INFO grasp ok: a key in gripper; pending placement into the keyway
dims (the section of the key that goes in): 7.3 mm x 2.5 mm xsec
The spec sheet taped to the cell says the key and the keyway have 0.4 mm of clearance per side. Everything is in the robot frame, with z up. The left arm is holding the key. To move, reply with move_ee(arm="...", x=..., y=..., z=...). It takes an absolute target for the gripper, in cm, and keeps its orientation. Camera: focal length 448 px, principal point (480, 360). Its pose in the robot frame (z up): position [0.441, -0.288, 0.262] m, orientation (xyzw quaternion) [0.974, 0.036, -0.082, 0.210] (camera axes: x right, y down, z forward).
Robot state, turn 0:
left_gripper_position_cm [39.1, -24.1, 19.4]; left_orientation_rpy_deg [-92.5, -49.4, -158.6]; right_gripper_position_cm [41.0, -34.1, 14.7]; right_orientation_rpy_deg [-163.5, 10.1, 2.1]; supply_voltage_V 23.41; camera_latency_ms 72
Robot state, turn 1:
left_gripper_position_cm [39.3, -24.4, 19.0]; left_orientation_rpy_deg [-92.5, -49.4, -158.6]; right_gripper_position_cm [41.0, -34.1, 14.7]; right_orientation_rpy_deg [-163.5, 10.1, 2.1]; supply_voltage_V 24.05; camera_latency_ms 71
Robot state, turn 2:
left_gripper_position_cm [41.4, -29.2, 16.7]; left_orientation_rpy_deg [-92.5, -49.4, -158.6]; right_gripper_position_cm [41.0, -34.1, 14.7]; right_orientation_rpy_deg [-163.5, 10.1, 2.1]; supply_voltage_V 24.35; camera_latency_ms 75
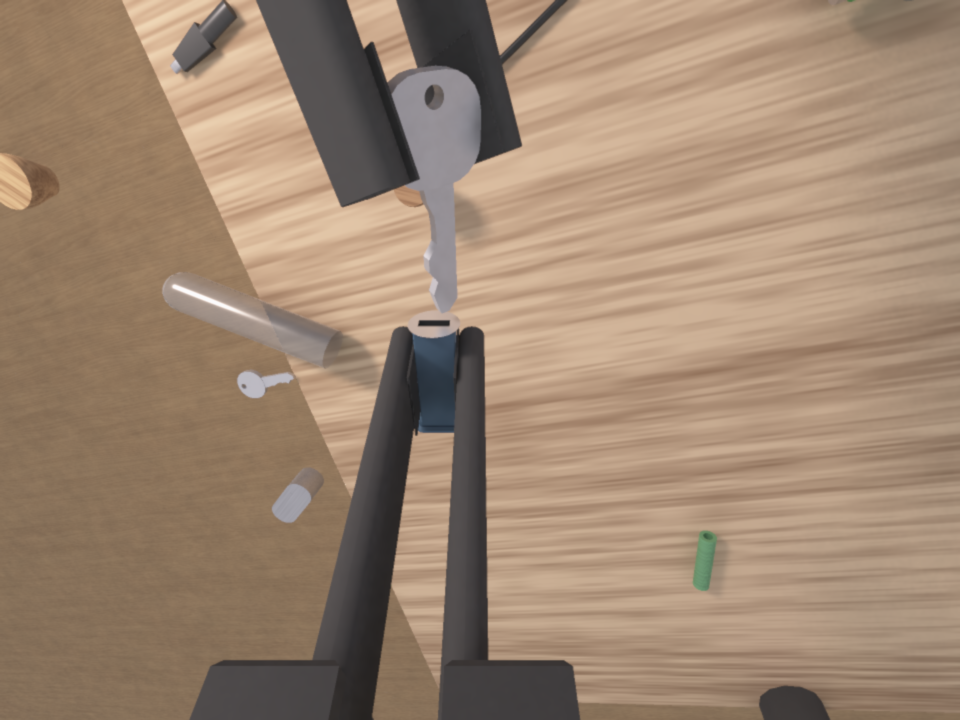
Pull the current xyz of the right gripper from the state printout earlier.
[41.0, -34.1, 14.7]
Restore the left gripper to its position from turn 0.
move_ee(arm="left", x=39.1, y=-24.1, z=19.4)
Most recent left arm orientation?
[-92.5, -49.4, -158.6]
